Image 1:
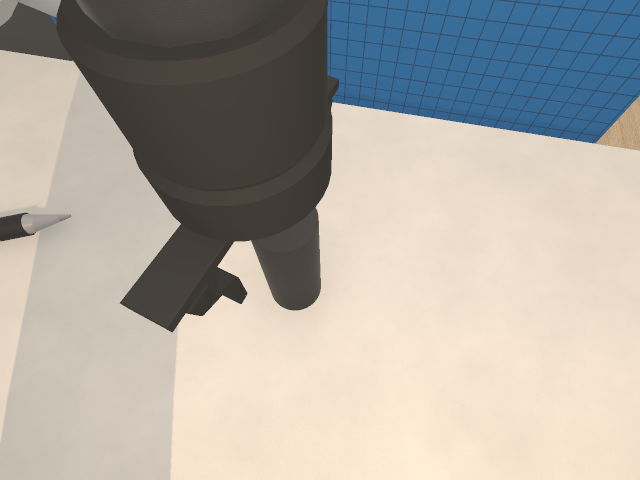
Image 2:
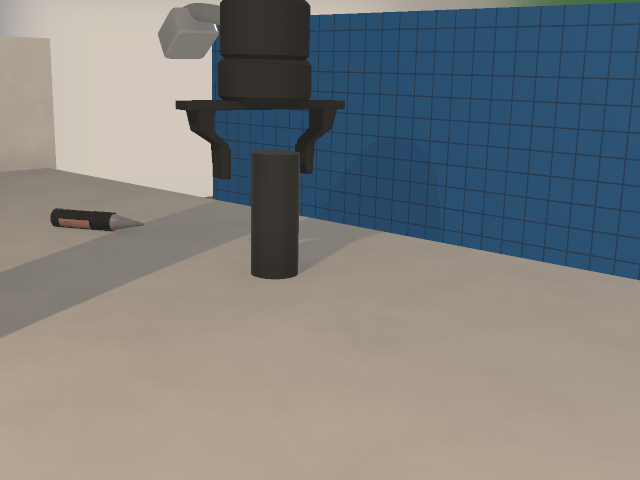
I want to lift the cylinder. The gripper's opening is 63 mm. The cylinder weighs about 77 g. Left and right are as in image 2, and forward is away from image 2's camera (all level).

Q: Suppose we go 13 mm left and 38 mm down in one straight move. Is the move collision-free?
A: No.
